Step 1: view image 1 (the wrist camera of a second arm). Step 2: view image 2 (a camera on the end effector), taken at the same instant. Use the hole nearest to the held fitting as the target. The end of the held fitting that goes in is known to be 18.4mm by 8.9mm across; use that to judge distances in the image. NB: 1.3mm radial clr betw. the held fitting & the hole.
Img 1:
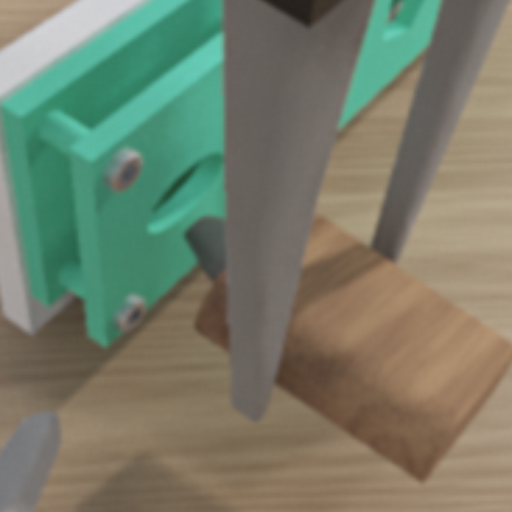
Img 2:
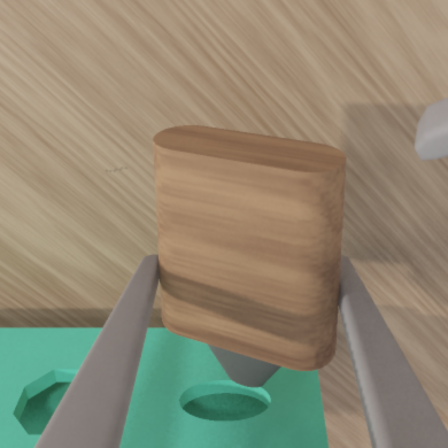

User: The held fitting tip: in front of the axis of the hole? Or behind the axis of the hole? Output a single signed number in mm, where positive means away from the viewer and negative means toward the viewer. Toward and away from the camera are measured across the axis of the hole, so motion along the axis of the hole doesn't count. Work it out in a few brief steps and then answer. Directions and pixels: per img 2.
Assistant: Img 2: tip at (245, 378), hole at (225, 399)
Img 1: tip at (198, 226), hole at (186, 191)
Let g be the gap along the axis, d the offset away from img 2's camera, and s the offset to the right in img 2
s ≈ 4.8 mm
In img 2 it looks 4.2 mm out along the axis: 0.65 g + 0.76 d - 0.02 s = 4.2
In img 1 it looks 4.7 mm out along the axis: 0.91 g + 0.35 d - 0.24 s = 4.7
Solving: g = 6.3 mm, d = 0.2 mm
Final answer: 0.2
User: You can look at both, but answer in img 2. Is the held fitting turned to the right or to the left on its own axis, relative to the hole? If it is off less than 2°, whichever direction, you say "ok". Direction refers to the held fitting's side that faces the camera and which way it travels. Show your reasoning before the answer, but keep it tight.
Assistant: Across its tip, its midline runs from (228, 373) to (263, 384)
Matched to the hole, that would run from (227, 378) to (264, 378)
So it's rolled about 23° to the left
Final answer: Left
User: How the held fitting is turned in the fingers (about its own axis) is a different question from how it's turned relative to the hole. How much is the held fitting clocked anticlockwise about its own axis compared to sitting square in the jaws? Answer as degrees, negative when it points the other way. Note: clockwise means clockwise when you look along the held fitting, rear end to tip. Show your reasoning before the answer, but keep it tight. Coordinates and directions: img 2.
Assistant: Across its tip, its midline runs from (228, 373) to (263, 384)
Square in the fingers, that would run from (227, 378) to (264, 378)
So it's rolled about 23° clockwise
Final answer: -23
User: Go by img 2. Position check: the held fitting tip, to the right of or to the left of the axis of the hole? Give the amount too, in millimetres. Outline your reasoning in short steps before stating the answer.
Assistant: Tip at (245, 378), hole at (225, 399)
Gap along the axis ≈ 6.4 mm
Pushed straight in, it lands at (245, 398)
Its miss has a component of 20.8 px to the right
Scale that way ≈ 4.35 px/mm
Offset = 20.8 / 4.35 = 4.8 mm
Final answer: 4.8 mm right
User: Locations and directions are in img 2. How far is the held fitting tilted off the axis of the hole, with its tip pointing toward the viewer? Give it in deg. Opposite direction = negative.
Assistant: 3
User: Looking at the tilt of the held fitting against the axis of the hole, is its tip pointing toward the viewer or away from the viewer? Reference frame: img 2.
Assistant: Toward
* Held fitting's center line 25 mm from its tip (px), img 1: (315, 304)
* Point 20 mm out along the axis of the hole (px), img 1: (277, 248)
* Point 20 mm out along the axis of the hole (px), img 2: (223, 334)
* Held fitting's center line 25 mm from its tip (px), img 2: (245, 287)
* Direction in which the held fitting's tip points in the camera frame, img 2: [0.00, 0.91, 0.42]
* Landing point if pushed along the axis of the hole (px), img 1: (169, 208)
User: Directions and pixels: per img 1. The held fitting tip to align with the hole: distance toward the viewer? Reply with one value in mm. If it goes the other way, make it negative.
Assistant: -2.5
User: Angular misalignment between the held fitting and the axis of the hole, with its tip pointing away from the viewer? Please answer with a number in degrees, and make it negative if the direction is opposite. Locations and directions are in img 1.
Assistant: -2
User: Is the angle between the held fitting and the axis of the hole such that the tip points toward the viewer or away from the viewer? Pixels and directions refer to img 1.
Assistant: Toward
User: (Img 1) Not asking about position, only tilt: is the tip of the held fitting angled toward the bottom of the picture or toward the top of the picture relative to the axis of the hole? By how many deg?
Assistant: 2° up
